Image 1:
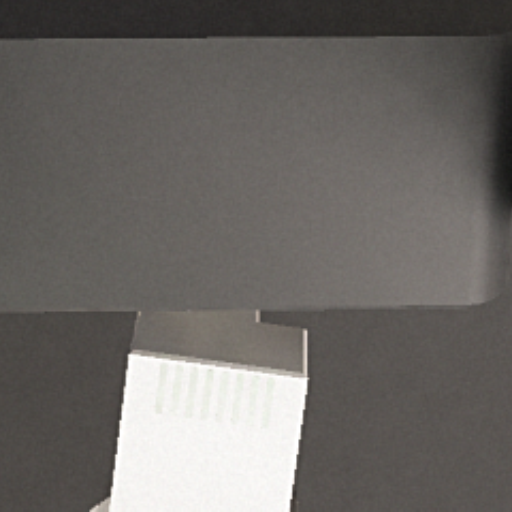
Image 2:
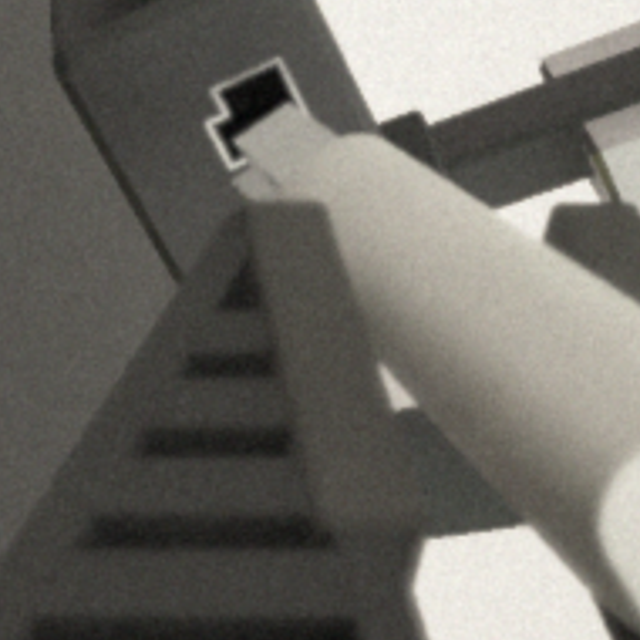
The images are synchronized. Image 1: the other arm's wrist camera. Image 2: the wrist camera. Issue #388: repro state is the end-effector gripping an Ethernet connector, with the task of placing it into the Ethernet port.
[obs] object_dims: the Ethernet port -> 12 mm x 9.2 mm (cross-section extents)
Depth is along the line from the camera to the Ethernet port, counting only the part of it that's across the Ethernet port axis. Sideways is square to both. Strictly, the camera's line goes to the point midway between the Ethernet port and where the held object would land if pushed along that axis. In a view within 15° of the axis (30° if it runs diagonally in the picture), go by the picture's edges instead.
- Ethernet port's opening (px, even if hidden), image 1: (220, 221)
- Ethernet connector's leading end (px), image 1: (221, 338)
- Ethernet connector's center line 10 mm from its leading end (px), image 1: (202, 477)
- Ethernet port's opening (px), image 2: (270, 121)
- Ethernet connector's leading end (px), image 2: (290, 167)
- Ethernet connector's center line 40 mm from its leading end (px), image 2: (526, 369)
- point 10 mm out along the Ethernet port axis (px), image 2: (291, 172)
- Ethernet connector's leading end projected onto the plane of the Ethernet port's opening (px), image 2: (271, 121)
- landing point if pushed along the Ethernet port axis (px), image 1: (220, 222)
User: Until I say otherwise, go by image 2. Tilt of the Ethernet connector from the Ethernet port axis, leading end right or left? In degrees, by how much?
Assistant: left, 12.6°
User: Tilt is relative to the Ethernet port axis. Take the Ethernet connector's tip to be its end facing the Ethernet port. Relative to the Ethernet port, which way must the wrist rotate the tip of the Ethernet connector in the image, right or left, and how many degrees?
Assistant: Right, 12.6 degrees
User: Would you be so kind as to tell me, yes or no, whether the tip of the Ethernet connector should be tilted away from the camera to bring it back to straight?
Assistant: No
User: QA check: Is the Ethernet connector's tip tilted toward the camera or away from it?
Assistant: The tip is tilted 8.6° away from the camera.
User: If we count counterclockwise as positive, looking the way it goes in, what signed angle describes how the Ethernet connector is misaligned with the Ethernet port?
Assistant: 3.7°
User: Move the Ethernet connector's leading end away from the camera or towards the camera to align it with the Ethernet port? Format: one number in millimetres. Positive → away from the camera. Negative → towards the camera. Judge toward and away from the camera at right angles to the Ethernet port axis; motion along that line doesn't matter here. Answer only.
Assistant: 0.0
